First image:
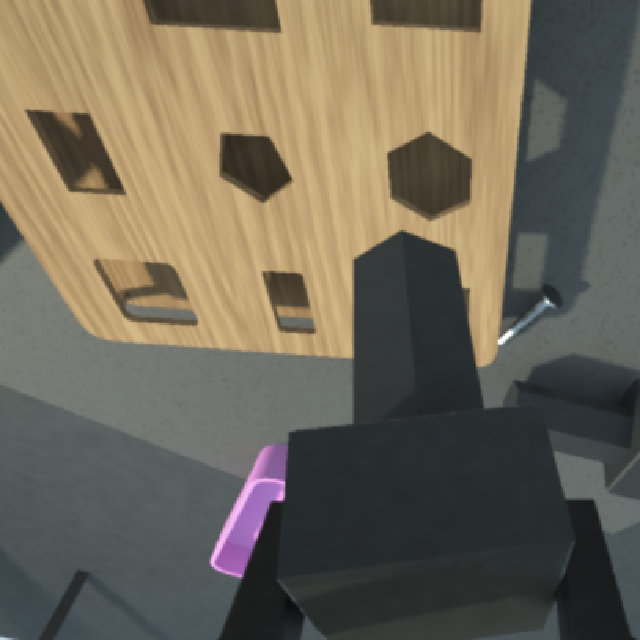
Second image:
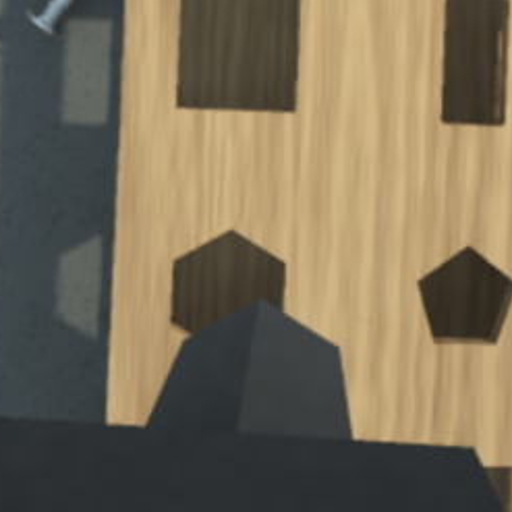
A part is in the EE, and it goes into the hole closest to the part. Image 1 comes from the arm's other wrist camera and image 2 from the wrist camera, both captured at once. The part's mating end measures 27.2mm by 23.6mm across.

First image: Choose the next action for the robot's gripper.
Swing the part's rear end 11.9° left, pivoting on its tip. Twist it 2.5° clockwise, as seen from its rear end. Move the part 1.3 mm to the near side. Then slide it straight in.
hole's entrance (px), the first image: (429, 179)
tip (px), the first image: (407, 277)
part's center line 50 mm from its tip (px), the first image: (424, 457)
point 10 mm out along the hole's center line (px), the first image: (425, 197)
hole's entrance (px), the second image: (228, 295)
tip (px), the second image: (260, 390)
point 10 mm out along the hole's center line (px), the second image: (233, 313)
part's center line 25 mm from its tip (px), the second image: (249, 480)
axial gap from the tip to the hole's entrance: 44.4 mm
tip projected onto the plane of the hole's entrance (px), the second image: (229, 288)
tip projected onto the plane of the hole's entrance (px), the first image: (429, 183)

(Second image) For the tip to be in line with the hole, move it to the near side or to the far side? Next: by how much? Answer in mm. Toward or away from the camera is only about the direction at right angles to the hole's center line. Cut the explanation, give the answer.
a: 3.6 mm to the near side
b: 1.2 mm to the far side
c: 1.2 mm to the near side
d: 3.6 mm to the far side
b

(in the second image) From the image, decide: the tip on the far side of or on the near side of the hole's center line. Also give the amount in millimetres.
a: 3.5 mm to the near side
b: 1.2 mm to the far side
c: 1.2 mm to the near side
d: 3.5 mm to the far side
c
